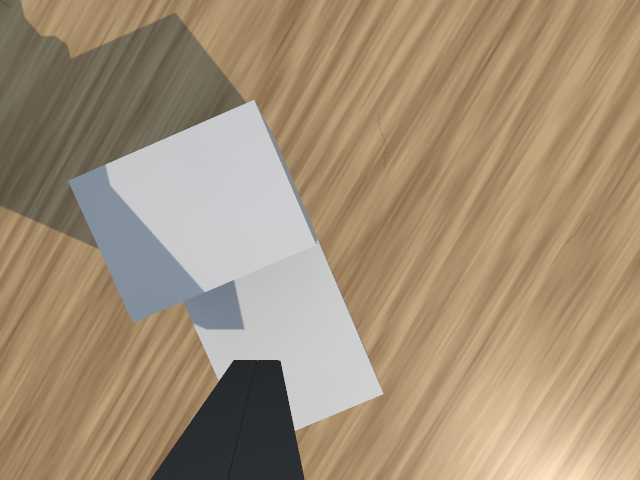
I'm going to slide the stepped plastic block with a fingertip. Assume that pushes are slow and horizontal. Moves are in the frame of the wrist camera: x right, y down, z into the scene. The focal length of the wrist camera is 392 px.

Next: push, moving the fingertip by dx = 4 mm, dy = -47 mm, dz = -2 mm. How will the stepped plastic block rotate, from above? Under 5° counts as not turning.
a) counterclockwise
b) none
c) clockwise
a
